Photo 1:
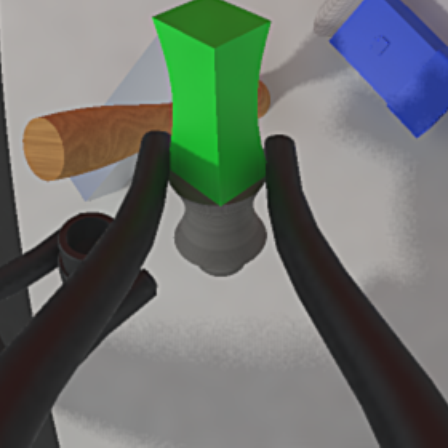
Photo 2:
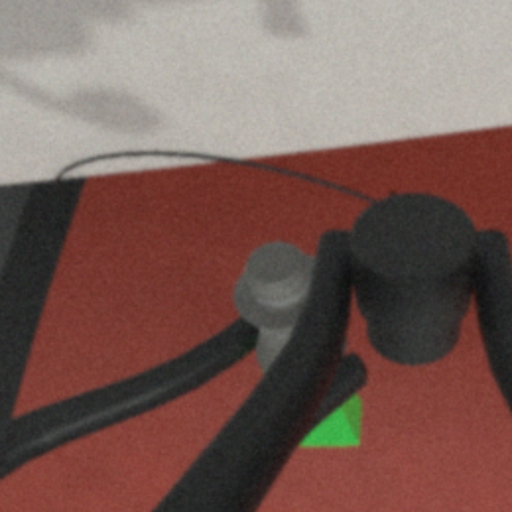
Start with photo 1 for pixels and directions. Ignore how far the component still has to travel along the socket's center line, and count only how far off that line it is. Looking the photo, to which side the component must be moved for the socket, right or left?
Left
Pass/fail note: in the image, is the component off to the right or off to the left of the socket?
Off to the right
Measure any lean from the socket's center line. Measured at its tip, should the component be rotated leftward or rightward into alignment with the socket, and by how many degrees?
Leftward, 3°
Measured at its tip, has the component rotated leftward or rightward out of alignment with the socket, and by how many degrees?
Rightward, 3°
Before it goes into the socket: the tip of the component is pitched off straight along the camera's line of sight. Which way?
Toward the lens
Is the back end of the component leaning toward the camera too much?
No
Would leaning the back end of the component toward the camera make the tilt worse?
No
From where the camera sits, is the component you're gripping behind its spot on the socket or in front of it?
In front
